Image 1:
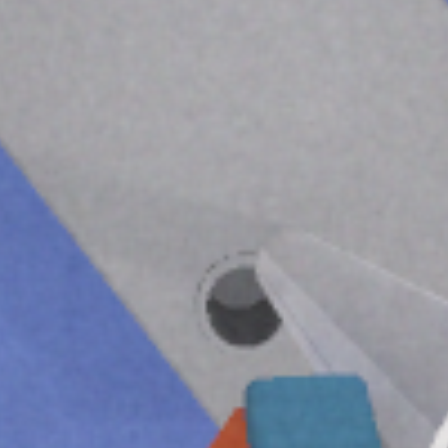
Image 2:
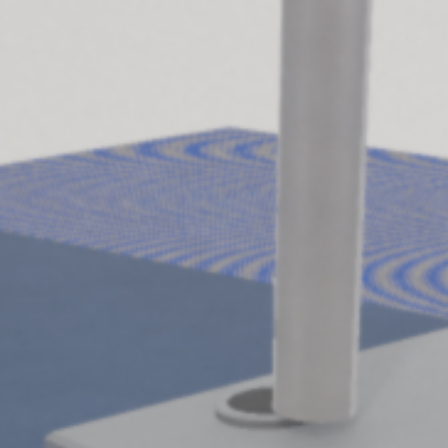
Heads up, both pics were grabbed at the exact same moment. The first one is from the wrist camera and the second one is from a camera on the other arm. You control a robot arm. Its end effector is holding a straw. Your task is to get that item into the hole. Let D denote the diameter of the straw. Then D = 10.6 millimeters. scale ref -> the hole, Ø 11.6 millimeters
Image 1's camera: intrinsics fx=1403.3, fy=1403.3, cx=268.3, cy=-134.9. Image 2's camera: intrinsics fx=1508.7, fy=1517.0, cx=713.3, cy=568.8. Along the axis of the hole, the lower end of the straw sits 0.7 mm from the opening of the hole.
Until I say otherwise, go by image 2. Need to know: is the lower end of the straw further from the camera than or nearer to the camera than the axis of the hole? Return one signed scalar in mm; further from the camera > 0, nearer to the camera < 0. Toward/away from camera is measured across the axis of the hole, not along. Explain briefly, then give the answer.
Tip at (314, 409), hole at (271, 400)
Gap along the axis ≈ 0.7 mm
Pushed straight in, it lands at (314, 414)
Its miss has a component of 16.8 px nearer to the camera
Scale that way ≈ 2.42 px/mm
Offset = 16.8 / 2.42 = 6.9 mm
Final answer: -6.9
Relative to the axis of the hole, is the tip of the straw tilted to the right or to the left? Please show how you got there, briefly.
Tip at (314, 409)
30 mm back along its center line: (321, 179)
If it were straight, that would be at (296, 178)
The difference has a component of 25.1 px to the right
At about 8.29 px/mm, that's 25.1 / 8.29 = 3.0 mm
Its rear end leans asin(3.0 / 30) = 6° that way, so its tip points to the left
Final answer: Left
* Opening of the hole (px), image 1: (246, 306)
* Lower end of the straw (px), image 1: (292, 267)
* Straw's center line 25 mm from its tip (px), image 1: (305, 279)
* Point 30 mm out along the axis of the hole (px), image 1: (256, 353)
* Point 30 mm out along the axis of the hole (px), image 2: (251, 174)
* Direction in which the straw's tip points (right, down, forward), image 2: [-0.13, 0.91, 0.39]
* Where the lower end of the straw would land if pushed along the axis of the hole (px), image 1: (292, 266)
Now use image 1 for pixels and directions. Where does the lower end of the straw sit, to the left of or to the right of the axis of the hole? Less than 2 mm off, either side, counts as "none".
Right
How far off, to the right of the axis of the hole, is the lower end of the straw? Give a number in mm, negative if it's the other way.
6.7
